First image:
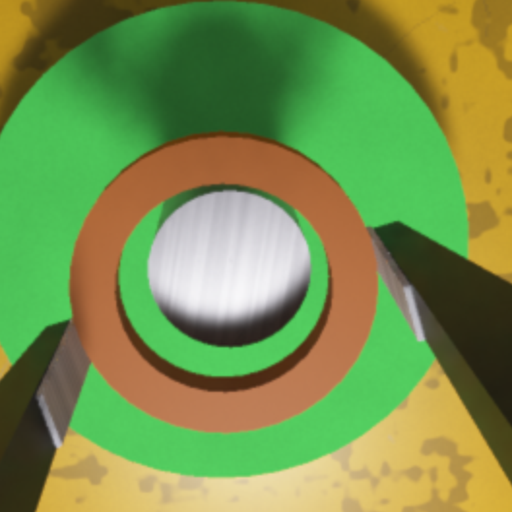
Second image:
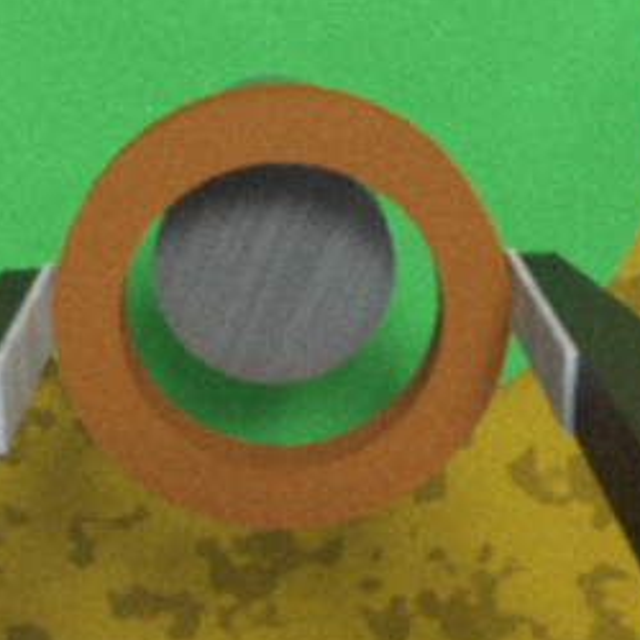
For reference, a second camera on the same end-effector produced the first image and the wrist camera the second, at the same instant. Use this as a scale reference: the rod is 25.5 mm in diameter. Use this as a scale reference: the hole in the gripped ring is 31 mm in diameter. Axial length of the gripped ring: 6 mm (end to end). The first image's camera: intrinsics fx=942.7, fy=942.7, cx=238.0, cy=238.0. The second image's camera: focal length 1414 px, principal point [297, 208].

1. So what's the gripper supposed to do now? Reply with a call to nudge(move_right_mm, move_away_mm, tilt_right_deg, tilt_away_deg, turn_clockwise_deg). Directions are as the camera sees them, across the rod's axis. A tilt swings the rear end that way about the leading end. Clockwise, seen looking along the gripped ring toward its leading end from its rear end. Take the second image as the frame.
nudge(-0.7, -1.2, 0, 0, 0)
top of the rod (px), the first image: [229, 271]
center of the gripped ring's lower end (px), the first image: [223, 278]
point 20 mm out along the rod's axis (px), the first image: [231, 312]
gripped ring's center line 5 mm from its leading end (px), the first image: [224, 288]
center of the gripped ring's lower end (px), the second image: [281, 301]
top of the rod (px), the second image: [274, 268]
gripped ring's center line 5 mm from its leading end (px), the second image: [281, 317]
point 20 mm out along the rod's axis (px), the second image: [275, 332]
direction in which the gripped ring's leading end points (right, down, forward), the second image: [-0.02, -0.25, 0.97]
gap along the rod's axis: 7 mm
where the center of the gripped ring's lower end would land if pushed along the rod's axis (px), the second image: [280, 279]
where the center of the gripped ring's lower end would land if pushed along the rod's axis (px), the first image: [223, 265]
